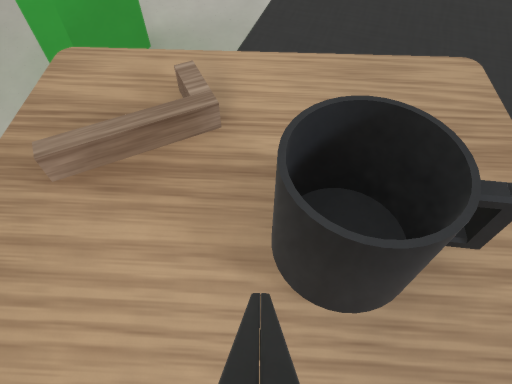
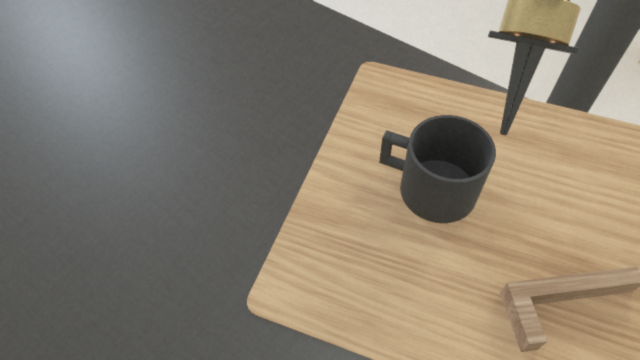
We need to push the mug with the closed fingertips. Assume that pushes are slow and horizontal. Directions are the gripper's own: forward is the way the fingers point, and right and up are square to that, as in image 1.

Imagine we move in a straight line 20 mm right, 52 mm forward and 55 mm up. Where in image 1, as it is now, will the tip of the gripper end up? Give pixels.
(301, 155)

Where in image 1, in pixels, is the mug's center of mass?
(363, 216)

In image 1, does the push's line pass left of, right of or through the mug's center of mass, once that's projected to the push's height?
Left of it

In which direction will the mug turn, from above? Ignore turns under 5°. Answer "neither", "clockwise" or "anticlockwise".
clockwise
